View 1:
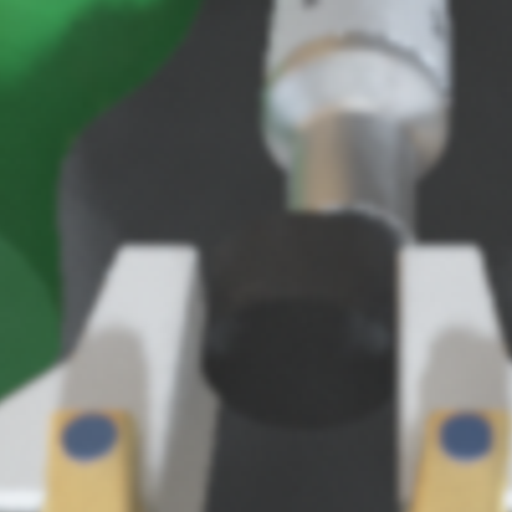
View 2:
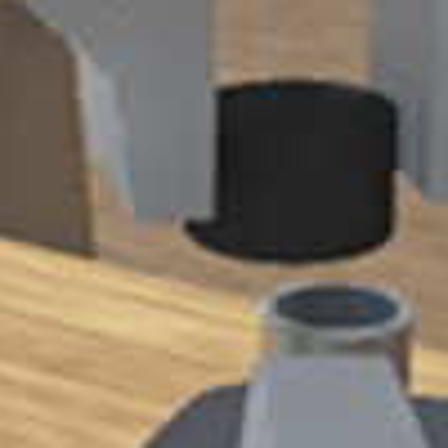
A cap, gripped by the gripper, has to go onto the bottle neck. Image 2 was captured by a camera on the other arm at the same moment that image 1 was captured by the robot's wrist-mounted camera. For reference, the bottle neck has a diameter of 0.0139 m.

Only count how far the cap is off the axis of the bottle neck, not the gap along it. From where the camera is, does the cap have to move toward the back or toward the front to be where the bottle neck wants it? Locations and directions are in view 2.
front
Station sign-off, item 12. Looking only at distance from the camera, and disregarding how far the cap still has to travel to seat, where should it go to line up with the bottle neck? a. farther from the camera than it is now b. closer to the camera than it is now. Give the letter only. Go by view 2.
b
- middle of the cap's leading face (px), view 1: [308, 277]
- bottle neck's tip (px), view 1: [349, 254]
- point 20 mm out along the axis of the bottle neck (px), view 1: [341, 404]
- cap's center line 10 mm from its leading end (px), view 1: [302, 353]
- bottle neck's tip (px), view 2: [336, 306]
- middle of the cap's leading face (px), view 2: [288, 230]
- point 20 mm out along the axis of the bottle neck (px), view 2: [342, 96]
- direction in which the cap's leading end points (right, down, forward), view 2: [0.04, 0.94, 0.35]
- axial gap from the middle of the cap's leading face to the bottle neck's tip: 0.7 cm
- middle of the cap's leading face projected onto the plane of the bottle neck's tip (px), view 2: [287, 296]
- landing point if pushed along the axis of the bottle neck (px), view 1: [312, 232]
